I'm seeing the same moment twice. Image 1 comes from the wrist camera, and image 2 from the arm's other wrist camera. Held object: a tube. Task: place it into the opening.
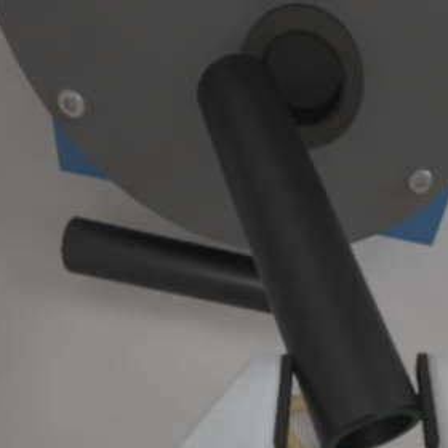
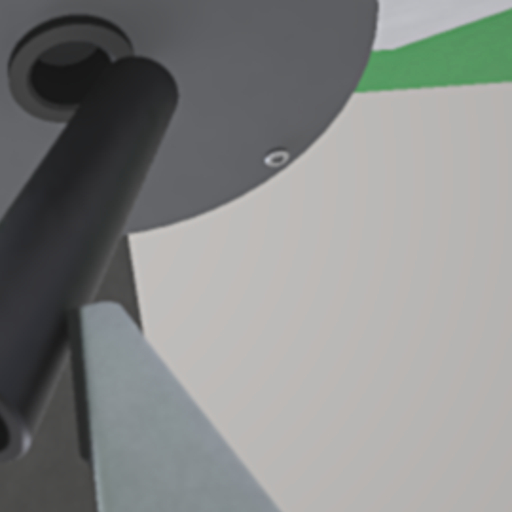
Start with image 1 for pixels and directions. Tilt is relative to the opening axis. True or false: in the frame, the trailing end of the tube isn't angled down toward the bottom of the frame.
False

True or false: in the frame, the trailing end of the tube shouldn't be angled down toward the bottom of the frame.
True

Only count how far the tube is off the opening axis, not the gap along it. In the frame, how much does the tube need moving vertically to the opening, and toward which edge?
1 mm, toward the bottom edge

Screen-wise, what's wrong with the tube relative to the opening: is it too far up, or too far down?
It's too far up on the screen.

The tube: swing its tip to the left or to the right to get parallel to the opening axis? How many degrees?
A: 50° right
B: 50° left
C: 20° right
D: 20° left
C

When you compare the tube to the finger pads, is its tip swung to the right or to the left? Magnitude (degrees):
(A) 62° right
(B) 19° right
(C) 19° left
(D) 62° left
C

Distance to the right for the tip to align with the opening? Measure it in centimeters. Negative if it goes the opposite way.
1.4

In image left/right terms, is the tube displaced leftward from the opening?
Yes

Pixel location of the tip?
[237, 94]

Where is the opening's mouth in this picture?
[300, 84]

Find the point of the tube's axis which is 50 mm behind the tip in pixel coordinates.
[305, 262]

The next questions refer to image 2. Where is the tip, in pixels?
[137, 93]

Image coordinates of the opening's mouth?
[72, 77]

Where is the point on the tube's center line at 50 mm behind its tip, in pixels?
[61, 228]

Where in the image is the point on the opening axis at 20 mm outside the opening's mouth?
[83, 137]

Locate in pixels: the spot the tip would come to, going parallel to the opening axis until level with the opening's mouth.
[128, 61]

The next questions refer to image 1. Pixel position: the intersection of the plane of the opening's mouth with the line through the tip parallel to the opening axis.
[244, 80]

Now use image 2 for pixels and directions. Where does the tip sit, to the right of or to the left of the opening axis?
Right
